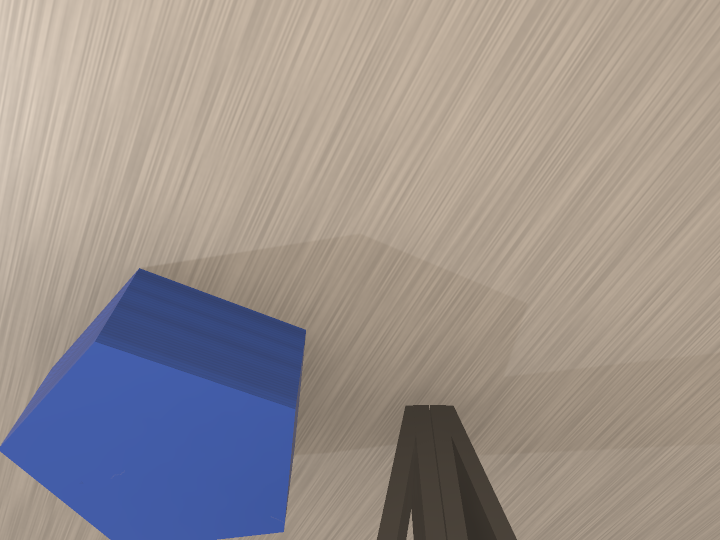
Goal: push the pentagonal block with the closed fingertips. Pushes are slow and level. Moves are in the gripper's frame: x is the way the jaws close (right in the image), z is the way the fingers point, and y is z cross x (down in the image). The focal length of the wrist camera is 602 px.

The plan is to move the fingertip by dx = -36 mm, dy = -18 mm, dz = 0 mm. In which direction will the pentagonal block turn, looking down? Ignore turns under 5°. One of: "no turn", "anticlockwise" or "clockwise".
anticlockwise
